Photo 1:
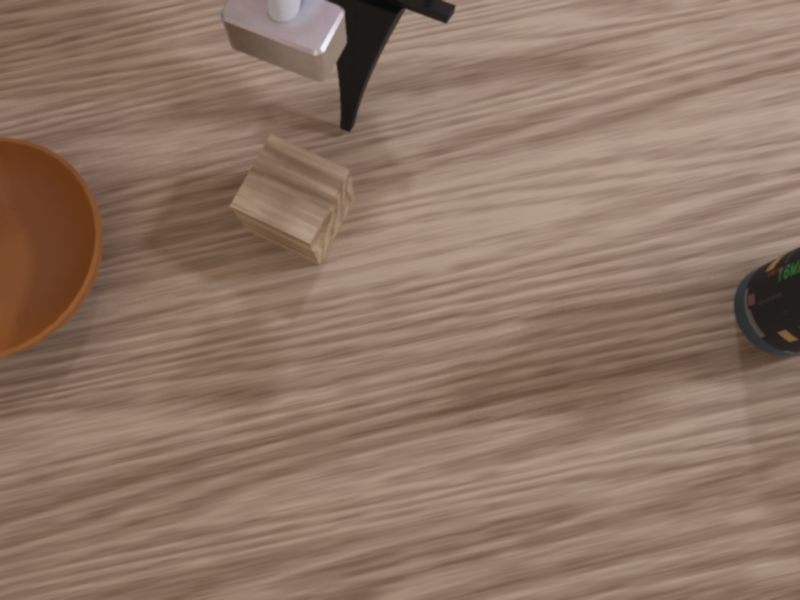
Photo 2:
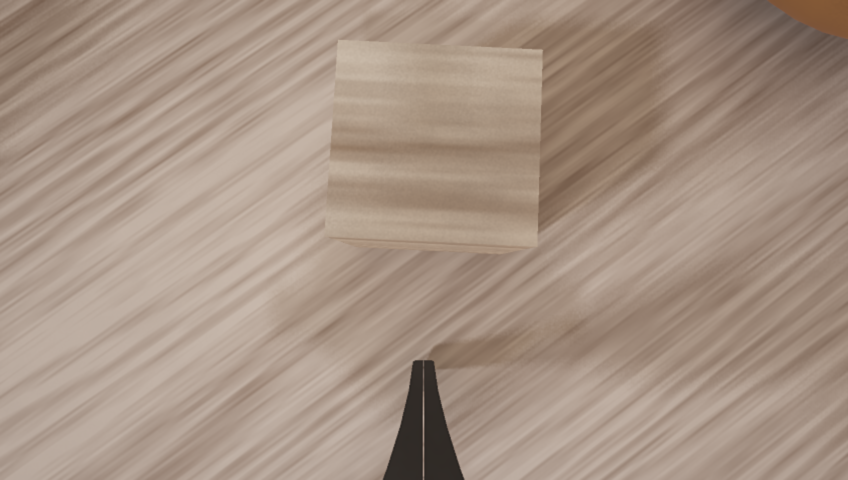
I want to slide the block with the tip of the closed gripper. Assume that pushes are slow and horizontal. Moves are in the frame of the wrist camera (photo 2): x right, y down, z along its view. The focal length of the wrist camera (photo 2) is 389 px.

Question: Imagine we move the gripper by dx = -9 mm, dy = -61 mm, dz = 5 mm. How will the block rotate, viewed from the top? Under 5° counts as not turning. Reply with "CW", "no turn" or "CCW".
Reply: CW
